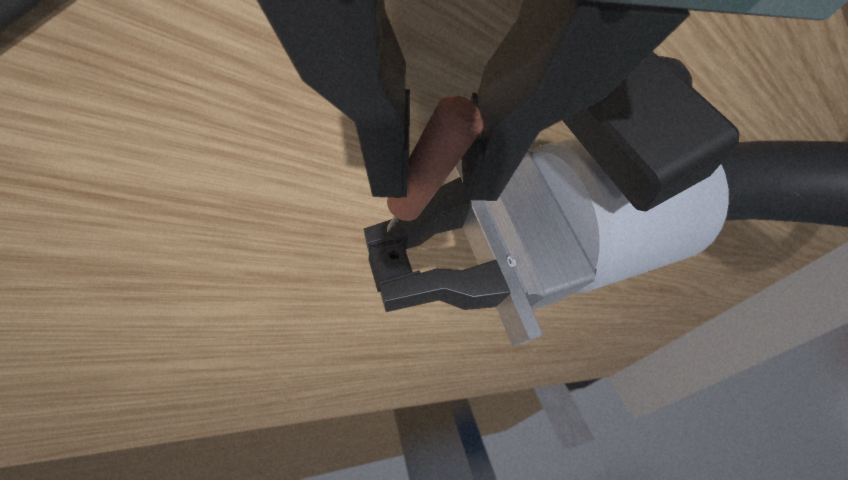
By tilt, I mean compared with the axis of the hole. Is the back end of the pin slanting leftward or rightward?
It slants rightward.

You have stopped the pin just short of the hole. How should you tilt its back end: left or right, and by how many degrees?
Left, 10°

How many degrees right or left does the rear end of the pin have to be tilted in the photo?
10° left.

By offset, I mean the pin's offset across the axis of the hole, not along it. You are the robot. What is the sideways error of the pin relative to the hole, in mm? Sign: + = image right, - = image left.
-4.8 mm

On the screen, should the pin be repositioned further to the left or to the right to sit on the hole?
It should be repositioned further to the right.

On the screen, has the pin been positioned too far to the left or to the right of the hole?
It has been positioned too far to the left.

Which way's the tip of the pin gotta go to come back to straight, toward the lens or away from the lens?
Away

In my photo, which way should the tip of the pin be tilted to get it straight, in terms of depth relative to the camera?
Away from the camera

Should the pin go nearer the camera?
No

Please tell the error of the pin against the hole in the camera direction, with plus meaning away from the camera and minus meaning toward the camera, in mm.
-3.8 mm

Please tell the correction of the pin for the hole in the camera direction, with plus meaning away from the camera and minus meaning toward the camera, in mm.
+3.8 mm
